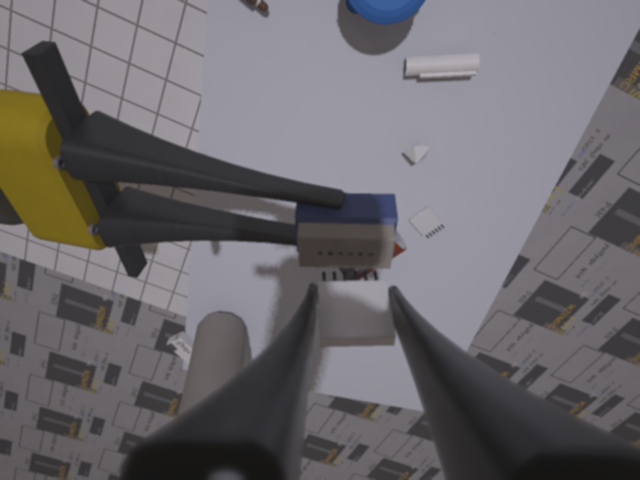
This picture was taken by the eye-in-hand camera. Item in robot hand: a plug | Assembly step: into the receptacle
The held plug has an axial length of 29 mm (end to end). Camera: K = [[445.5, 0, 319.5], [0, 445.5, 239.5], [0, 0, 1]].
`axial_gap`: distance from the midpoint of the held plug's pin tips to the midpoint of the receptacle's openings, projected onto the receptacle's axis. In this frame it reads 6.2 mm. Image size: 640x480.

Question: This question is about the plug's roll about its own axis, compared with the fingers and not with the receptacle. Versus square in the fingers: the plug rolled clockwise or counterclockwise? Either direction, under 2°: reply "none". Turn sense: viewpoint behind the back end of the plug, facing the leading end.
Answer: none

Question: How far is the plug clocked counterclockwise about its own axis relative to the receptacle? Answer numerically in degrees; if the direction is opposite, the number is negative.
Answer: 0

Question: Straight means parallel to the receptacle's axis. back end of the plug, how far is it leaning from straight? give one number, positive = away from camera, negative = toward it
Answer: -6°

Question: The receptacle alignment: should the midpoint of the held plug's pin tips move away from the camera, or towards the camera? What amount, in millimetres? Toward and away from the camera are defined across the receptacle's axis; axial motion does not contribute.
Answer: 2.5 mm towards

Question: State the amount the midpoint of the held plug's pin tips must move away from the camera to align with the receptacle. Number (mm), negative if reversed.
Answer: -2.5
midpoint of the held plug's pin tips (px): [349, 272]
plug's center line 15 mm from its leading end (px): [353, 305]
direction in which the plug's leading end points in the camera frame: [-0.03, -0.63, 0.77]
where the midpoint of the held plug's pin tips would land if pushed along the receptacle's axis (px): [349, 258]
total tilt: 7°
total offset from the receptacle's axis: 2.8 mm
